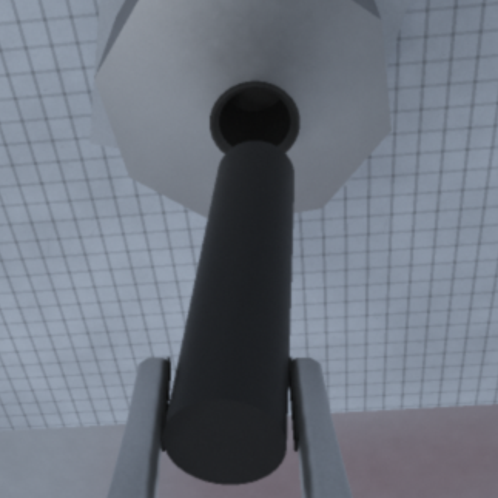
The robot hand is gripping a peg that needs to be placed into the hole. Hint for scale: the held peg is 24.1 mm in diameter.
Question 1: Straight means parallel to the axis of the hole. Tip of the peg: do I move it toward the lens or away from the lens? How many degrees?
Toward the lens, 4°

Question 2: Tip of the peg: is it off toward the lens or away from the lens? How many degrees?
Away from the lens, 4°

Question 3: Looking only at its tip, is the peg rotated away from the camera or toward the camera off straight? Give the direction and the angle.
Away from the camera, 4°

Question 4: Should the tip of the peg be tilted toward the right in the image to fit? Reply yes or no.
no
